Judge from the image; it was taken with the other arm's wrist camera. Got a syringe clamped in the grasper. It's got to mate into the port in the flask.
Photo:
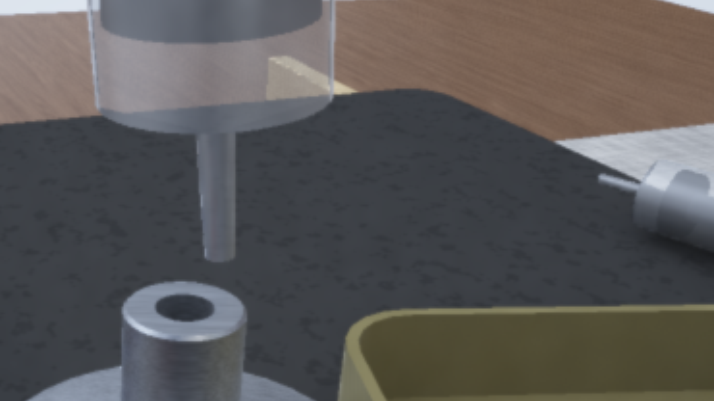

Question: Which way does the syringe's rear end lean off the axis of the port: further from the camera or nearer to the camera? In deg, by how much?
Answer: 1° nearer
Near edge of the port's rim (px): [183, 321]
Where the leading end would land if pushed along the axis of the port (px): [215, 331]
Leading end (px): [219, 255]
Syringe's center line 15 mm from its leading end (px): [214, 108]
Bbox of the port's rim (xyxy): [154, 294, 214, 321]
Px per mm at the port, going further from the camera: 4.3
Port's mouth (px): [184, 307]
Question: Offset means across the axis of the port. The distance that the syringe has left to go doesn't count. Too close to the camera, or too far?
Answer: Too close.
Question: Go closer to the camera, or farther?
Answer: Farther.
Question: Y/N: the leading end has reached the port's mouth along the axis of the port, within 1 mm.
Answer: No
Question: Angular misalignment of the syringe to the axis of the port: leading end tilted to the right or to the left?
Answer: Right
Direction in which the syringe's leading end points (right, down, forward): [0.05, 0.89, 0.46]
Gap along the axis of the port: 8 mm
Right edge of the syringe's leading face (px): [234, 255]
